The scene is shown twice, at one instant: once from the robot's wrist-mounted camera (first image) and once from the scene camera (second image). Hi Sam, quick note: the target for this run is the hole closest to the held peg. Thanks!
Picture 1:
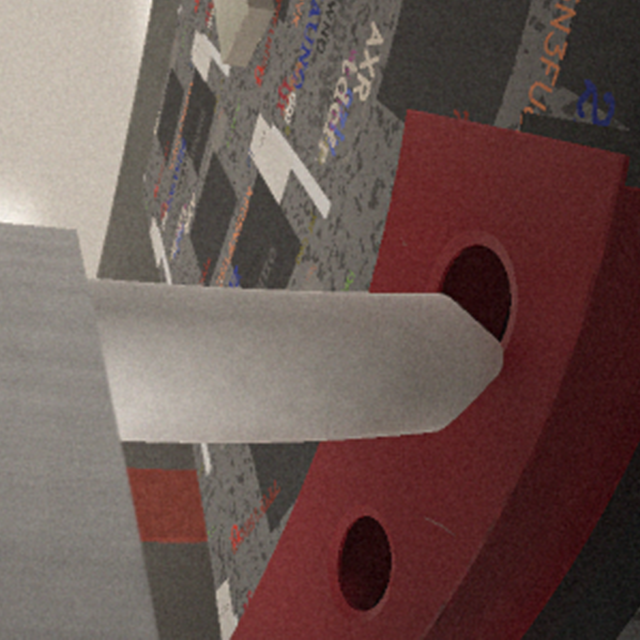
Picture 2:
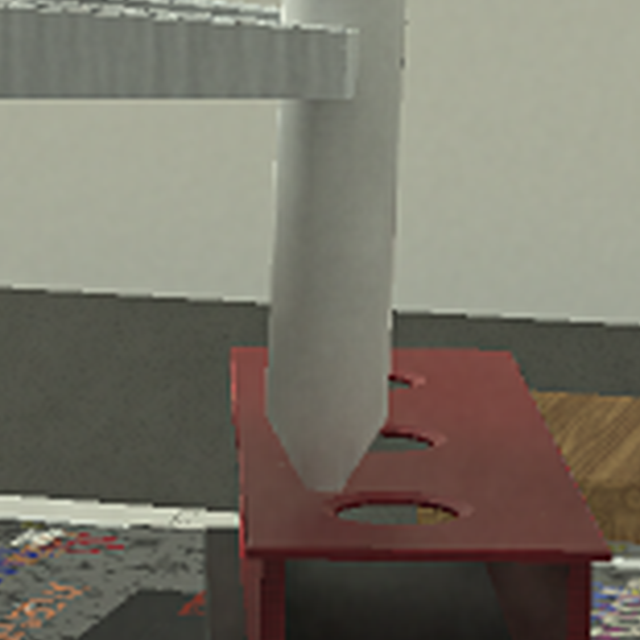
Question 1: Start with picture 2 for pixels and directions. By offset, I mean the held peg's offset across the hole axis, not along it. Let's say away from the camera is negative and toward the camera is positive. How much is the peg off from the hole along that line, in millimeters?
-2.8 mm

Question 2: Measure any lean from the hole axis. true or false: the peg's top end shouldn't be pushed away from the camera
true

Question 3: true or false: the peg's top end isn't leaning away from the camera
false

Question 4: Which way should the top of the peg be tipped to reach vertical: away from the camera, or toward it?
toward

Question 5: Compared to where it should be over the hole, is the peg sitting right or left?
left

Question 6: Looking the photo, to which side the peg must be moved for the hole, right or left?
Right

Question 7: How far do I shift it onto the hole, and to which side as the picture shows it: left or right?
9.6 mm to the right
